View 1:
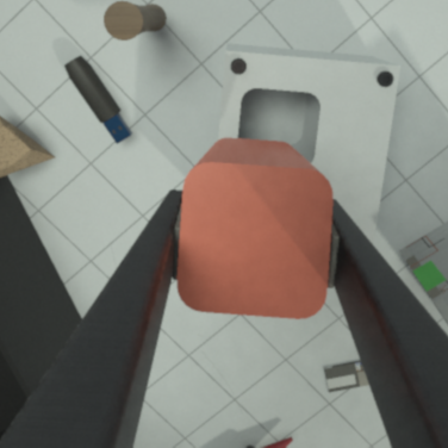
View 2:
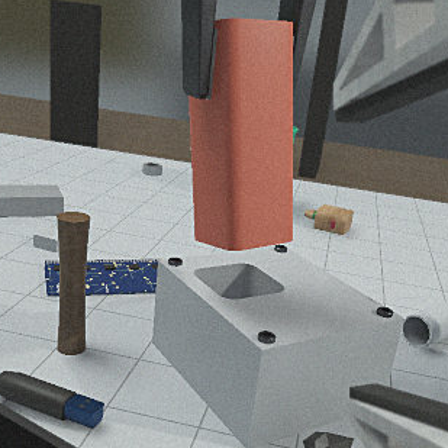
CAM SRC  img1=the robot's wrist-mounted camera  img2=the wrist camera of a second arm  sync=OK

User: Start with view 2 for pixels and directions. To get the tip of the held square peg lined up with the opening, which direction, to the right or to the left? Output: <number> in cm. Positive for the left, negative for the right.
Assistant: 0.0
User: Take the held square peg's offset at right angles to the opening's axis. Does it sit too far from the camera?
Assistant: No.
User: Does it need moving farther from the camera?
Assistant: Yes.
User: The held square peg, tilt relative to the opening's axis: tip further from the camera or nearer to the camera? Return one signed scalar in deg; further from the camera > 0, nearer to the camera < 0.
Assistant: -8
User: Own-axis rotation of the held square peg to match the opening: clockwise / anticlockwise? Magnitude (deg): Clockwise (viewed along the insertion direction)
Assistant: clockwise, 1°
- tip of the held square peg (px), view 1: [251, 181]
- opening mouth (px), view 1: [278, 129]
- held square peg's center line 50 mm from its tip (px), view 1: [253, 211]
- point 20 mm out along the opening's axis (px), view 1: [283, 142]
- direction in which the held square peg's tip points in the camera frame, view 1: [0.02, 0.00, 1.00]
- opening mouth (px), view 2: [238, 280]
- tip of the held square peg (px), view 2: [243, 239]
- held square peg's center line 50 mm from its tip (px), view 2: [240, 103]
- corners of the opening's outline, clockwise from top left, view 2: [187, 270], [249, 261], [290, 290], [226, 301]
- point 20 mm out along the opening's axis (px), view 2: [244, 235]
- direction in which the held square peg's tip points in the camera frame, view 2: [0.03, 0.97, 0.24]
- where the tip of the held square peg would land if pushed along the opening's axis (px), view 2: [235, 297]
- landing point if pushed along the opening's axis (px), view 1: [249, 160]
